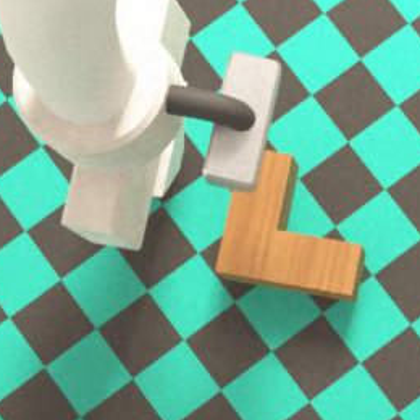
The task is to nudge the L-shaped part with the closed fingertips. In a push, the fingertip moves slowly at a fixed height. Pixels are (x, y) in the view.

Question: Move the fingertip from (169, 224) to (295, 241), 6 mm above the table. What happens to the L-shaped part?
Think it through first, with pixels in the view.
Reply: In the view, it goes mostly right.
The center of mass is at (281, 237).
The push's line passes through the center of mass.
Pushing right, through the center of mass, slides it with almost no turn.
Answer: It slides along with almost no turn.
